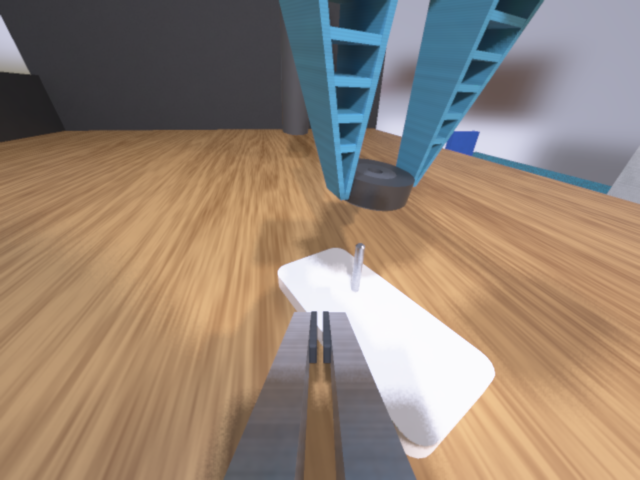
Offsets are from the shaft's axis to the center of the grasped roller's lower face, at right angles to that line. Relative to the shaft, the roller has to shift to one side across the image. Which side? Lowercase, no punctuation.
left
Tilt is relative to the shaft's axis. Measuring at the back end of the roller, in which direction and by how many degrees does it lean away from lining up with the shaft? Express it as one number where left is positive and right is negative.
-8°
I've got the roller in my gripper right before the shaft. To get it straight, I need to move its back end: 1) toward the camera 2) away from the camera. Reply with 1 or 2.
2
